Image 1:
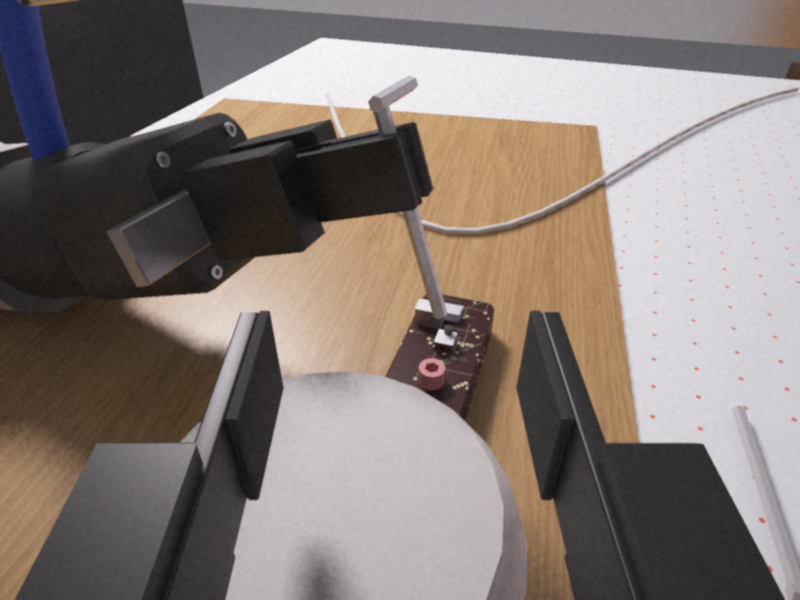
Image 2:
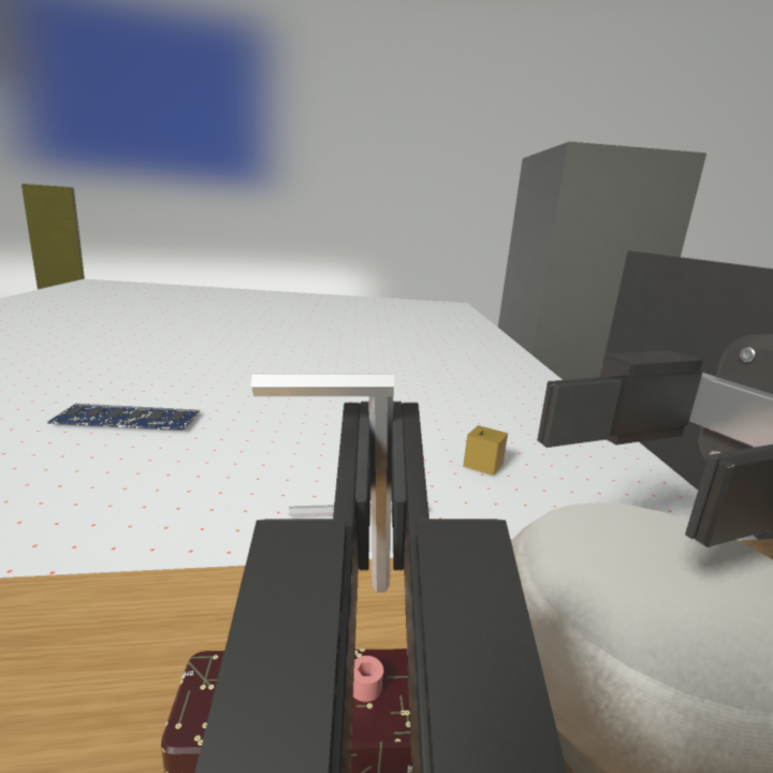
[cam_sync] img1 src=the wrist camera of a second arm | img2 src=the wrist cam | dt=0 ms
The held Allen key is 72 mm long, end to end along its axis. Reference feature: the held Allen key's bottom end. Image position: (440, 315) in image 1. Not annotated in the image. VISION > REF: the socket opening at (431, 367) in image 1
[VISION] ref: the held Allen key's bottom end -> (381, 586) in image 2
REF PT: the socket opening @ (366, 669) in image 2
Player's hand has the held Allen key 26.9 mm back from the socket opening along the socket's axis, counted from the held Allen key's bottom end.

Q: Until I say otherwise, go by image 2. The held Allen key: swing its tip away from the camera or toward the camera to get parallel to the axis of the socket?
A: Toward
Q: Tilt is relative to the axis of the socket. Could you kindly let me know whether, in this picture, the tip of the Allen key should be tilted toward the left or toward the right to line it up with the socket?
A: The tip should be tilted toward the left.
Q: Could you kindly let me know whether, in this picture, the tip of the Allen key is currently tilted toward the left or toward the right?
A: The tip is tilted toward the right.
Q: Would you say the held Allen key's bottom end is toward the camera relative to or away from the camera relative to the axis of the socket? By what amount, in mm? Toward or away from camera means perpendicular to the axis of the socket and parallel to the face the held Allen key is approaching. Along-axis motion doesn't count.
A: 3.1 mm away
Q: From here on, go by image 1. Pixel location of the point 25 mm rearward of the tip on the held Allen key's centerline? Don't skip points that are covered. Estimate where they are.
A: (420, 247)
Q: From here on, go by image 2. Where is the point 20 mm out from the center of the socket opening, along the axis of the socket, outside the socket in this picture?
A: (371, 613)
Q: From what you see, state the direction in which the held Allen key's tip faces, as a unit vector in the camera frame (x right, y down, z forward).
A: [0.00, 0.79, 0.61]
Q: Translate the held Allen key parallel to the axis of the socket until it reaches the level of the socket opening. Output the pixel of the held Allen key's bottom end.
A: (374, 661)
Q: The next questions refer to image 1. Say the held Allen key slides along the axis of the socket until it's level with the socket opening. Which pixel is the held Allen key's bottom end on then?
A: (437, 373)
